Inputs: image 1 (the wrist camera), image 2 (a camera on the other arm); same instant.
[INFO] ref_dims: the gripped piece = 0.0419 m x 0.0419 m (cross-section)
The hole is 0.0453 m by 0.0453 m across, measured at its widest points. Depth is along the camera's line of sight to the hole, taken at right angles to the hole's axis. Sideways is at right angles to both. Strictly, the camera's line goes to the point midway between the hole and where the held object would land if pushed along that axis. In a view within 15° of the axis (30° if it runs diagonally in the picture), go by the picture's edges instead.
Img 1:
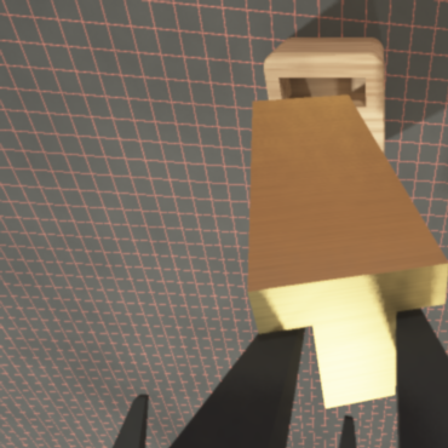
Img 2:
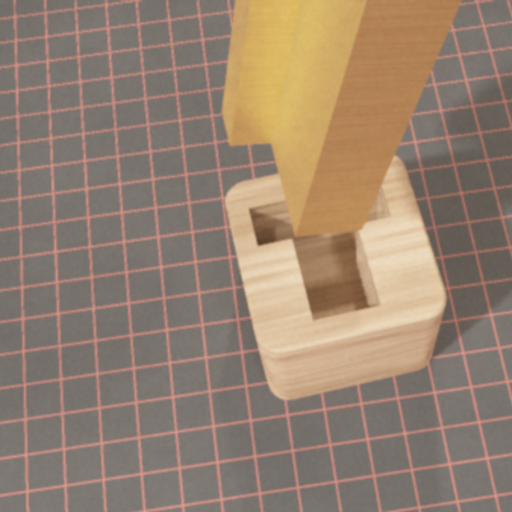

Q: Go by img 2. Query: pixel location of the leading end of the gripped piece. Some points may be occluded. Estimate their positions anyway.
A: x=311, y=168
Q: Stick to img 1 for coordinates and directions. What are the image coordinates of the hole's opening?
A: x=325, y=121
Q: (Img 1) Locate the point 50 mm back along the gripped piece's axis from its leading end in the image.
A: x=318, y=192
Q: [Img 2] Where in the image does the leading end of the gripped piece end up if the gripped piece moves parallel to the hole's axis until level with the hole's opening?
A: x=316, y=246
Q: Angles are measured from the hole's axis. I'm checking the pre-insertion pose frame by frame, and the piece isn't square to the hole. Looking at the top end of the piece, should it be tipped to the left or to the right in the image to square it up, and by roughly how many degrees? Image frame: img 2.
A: To the left, about 12.8°
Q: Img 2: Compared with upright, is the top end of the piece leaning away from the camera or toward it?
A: away
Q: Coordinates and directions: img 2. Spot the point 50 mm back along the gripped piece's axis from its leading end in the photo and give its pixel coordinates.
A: x=352, y=29
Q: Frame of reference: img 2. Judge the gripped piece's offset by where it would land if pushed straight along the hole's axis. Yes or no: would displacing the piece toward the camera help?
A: Yes
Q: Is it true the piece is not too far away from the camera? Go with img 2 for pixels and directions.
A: No
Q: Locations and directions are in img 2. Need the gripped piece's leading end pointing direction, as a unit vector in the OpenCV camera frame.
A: [-0.20, 0.38, 0.90]
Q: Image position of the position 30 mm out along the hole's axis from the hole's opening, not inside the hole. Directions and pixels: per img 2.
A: x=328, y=200
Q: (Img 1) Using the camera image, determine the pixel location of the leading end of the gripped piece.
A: x=307, y=145
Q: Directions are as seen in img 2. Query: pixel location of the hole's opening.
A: x=330, y=251
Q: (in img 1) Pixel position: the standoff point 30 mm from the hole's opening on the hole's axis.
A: x=319, y=141
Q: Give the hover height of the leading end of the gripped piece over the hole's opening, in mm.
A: 43 mm
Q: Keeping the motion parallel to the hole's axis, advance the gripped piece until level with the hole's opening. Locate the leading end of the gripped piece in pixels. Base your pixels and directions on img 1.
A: x=318, y=116
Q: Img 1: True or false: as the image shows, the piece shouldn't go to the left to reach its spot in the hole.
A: True
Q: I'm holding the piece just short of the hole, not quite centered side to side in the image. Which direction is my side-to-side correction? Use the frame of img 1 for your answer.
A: Rightward.
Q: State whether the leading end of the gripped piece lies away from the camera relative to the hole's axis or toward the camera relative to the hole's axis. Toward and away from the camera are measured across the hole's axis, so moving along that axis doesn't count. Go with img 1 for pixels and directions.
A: toward
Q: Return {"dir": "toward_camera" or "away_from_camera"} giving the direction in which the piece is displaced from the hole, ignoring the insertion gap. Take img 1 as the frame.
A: {"dir": "toward_camera"}
